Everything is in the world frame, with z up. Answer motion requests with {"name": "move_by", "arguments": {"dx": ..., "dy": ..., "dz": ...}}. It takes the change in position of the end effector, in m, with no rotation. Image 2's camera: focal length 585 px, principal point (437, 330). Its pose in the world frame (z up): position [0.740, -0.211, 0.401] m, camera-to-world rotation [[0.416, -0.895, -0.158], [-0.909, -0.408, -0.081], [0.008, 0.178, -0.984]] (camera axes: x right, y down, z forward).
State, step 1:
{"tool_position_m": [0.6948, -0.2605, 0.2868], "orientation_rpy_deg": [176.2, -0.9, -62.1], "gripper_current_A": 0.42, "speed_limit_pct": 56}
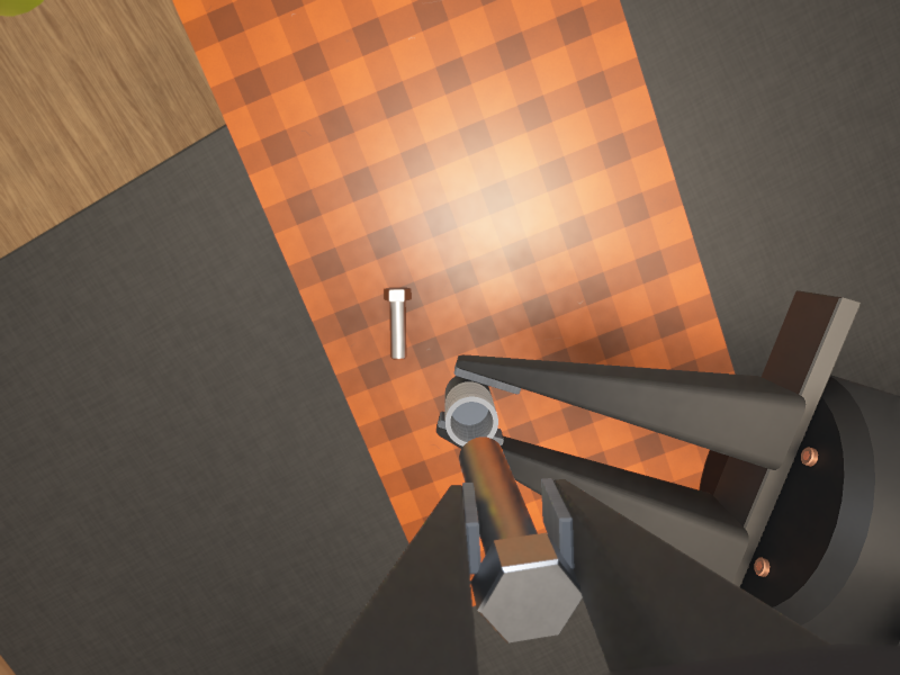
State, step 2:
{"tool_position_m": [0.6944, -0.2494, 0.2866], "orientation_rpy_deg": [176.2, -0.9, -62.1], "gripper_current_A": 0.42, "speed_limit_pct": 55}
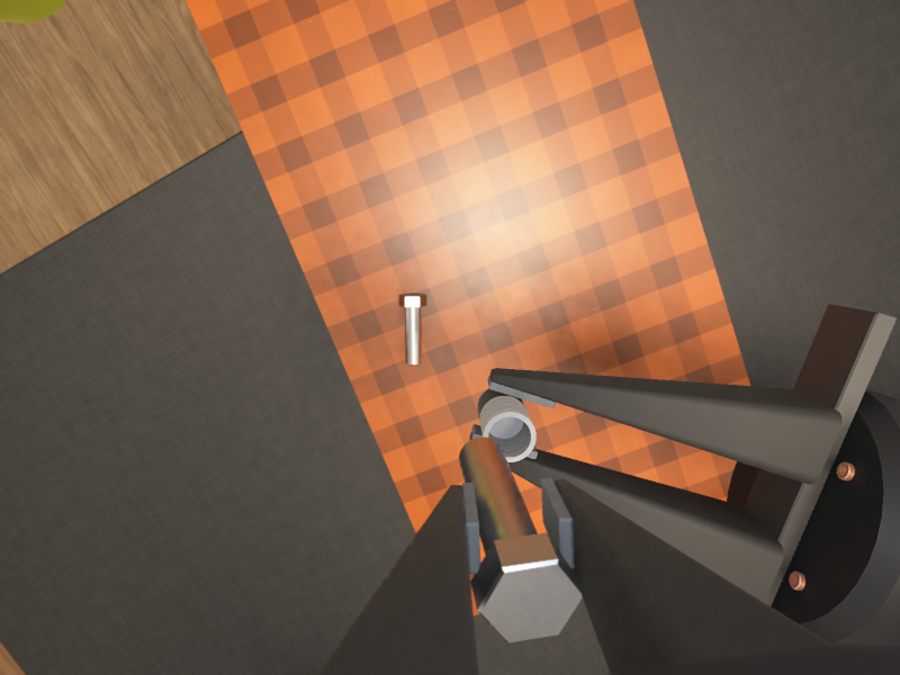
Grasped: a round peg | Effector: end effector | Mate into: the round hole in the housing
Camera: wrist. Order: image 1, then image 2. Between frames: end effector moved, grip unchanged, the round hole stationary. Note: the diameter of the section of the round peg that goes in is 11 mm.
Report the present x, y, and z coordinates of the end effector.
[0.6944, -0.2494, 0.2866]
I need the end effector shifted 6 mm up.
{"name": "move_by", "arguments": {"dx": 0.0000, "dy": 0.0000, "dz": 0.0060}}
